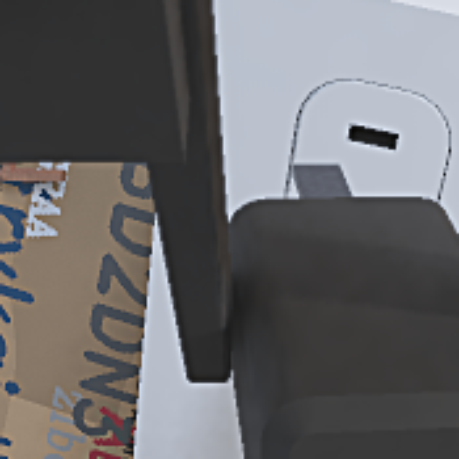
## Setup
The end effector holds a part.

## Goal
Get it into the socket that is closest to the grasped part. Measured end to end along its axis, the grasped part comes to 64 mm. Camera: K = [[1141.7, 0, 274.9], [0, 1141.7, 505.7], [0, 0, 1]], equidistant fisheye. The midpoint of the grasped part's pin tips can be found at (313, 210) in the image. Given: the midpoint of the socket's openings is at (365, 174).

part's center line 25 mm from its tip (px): (342, 299)
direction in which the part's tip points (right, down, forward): [-0.11, -0.64, 0.76]
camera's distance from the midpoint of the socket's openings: 18.0 cm
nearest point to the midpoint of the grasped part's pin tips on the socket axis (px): (346, 235)
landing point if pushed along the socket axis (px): (336, 151)
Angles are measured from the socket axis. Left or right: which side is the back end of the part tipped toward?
Right
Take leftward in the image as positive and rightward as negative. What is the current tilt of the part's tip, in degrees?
16°
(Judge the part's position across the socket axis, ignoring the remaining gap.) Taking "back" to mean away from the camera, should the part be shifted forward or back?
back
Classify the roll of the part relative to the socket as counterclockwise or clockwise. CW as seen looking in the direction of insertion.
counterclockwise
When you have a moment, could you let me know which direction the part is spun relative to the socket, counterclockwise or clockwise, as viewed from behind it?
Counterclockwise
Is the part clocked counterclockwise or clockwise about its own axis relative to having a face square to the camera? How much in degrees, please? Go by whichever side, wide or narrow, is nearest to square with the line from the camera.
19 degrees clockwise
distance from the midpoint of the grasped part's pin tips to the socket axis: 5.8 mm
